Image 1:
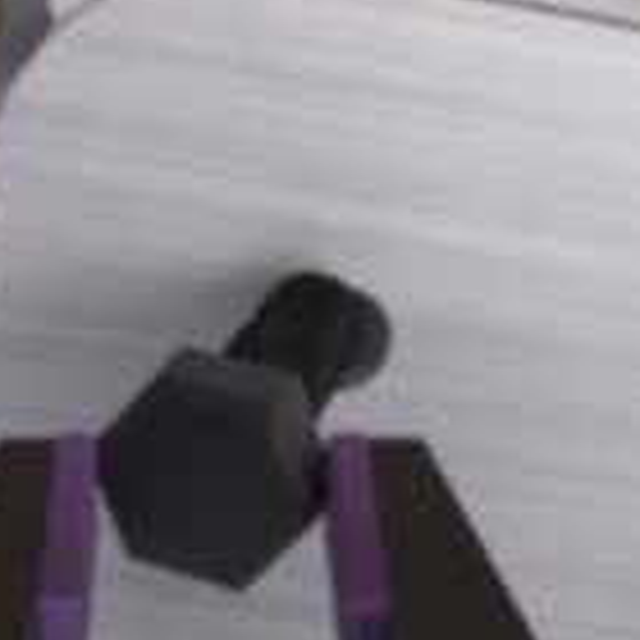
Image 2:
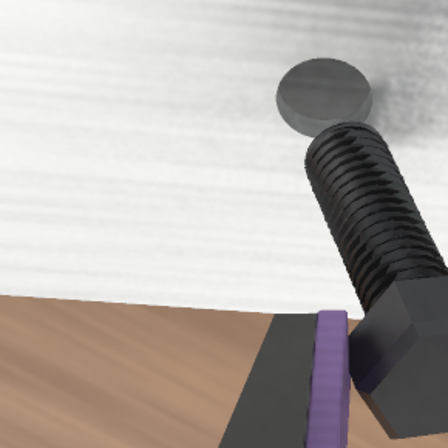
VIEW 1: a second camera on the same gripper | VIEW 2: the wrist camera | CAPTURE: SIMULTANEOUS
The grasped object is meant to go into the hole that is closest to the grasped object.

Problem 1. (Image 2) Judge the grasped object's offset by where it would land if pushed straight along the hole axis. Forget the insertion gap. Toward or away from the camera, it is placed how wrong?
Too far away from the camera

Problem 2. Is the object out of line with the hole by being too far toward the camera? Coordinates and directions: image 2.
No
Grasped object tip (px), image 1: (315, 318)
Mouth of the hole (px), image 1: (334, 339)
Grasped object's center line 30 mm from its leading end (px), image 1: (198, 488)
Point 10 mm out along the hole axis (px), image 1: (339, 390)
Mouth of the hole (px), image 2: (324, 99)
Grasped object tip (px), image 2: (344, 155)
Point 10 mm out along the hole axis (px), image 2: (324, 163)
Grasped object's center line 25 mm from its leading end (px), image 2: (427, 338)
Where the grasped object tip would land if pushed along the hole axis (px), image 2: (343, 128)
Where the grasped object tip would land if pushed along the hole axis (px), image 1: (314, 298)
